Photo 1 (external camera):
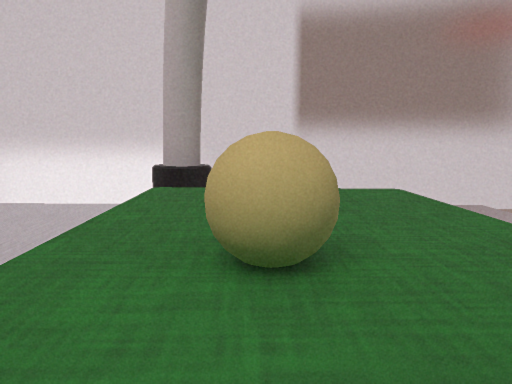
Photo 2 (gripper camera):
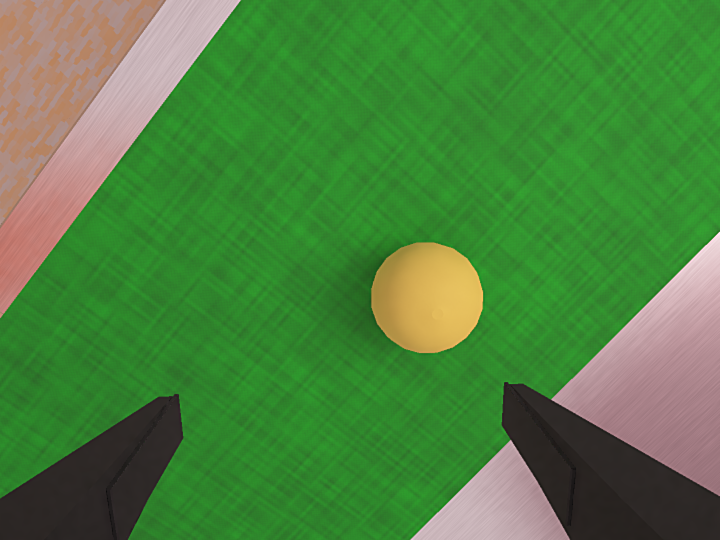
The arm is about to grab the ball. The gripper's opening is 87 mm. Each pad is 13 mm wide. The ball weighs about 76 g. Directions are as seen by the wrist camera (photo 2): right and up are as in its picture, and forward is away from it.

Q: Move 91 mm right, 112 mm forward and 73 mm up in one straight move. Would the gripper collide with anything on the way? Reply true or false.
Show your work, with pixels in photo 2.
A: Path of the gripper's tip: (344, 409) to (529, 201)
Height above the table: 168 mm to 47 mm
Nothing is in the way.
Answer: false
